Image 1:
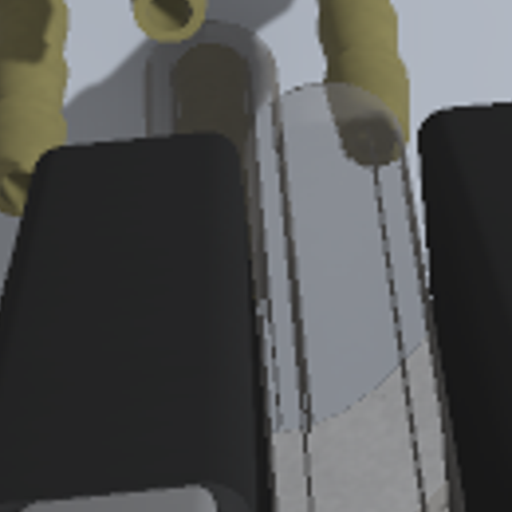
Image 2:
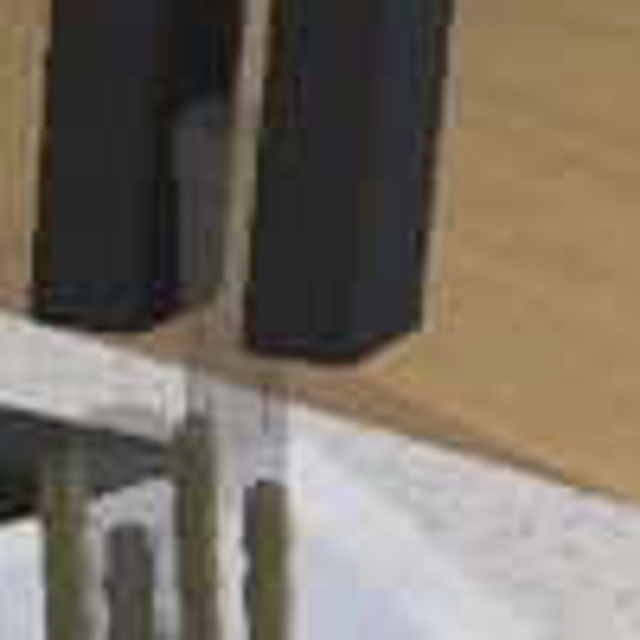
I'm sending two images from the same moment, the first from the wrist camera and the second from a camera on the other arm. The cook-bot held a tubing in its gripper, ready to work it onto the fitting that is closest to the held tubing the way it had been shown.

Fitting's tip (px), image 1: [374, 138]
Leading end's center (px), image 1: [324, 145]
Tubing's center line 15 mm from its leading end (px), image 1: [346, 330]
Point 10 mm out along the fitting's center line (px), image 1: [393, 257]
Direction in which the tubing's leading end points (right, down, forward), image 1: [-0.08, -0.58, 0.81]
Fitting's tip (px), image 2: [266, 491]
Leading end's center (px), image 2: [237, 484]
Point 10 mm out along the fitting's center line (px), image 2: [265, 382]
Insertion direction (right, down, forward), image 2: [0.01, 0.87, 0.49]
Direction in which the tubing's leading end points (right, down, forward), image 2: [0.02, 0.87, 0.49]
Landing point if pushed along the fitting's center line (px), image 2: [237, 486]
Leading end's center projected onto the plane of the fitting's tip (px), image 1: [324, 144]
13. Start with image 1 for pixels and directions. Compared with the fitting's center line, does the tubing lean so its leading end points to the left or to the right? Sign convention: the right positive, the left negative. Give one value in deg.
0.2
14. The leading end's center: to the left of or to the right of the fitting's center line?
Left
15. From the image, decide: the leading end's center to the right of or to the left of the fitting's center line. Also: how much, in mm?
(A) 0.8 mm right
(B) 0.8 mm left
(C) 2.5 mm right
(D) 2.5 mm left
D
